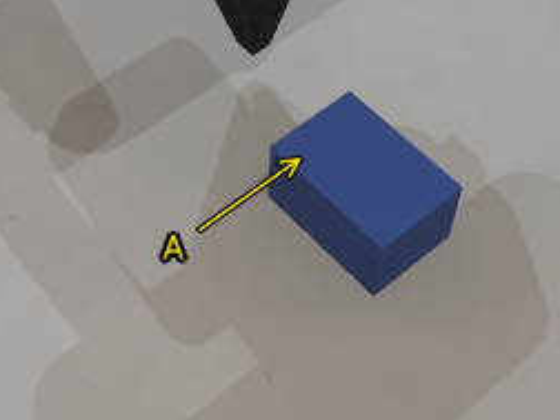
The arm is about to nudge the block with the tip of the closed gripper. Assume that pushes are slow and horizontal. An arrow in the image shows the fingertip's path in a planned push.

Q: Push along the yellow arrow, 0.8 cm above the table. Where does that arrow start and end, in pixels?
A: From (199, 229) to (298, 159)

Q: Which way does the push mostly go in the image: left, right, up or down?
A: right

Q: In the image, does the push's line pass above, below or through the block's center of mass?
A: Above it

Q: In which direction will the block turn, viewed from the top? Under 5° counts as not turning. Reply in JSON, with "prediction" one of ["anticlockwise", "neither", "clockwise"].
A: {"prediction": "clockwise"}
